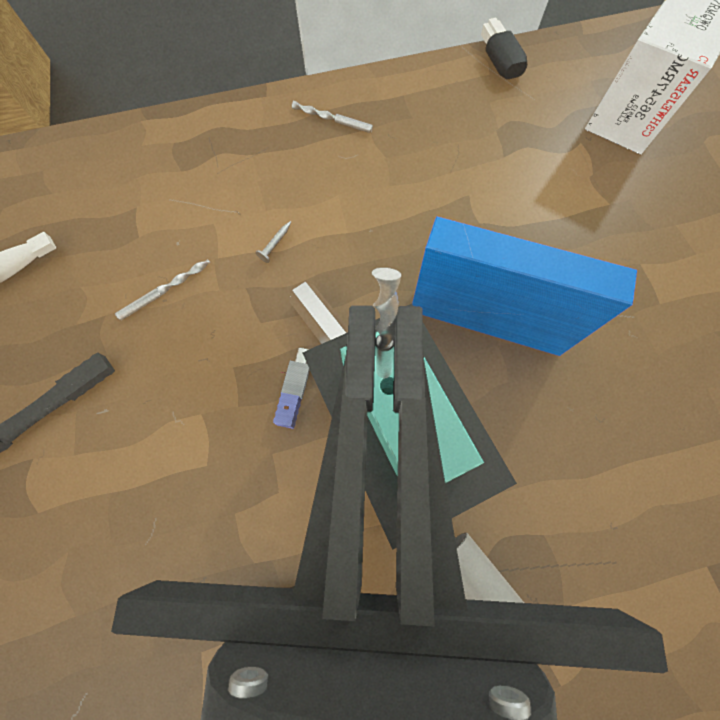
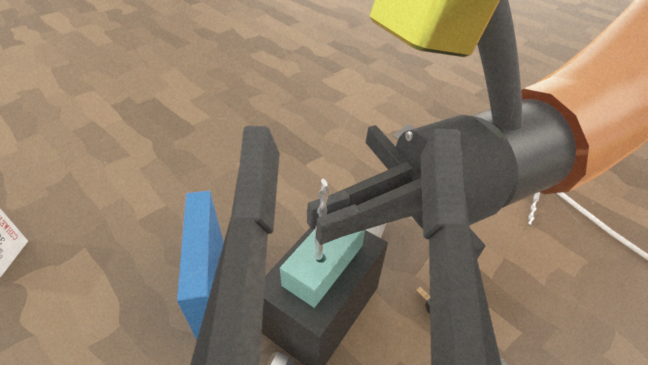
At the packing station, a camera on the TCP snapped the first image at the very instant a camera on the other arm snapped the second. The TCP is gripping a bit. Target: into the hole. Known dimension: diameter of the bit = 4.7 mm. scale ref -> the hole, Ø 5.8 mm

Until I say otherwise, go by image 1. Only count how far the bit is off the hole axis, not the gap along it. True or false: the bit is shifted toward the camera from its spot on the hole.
False
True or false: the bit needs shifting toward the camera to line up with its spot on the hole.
True
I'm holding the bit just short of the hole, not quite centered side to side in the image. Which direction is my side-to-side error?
Leftward.
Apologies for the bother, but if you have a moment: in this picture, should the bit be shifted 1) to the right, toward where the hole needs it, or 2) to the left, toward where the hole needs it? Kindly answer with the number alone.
1
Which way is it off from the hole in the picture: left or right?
Left
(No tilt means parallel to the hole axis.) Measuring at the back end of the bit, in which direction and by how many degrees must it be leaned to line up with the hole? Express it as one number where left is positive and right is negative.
-2°
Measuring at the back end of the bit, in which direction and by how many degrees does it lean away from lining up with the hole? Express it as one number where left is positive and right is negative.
+2°
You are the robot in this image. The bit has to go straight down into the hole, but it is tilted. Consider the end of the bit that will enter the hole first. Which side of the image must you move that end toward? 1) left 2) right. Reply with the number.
1
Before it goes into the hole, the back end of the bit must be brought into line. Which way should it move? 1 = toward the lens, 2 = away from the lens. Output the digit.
2
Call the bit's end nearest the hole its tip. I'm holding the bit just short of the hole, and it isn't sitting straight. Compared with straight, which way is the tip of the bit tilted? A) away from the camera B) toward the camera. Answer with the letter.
A
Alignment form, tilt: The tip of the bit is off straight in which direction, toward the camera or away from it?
The tip is off straight by 2° away from the camera.
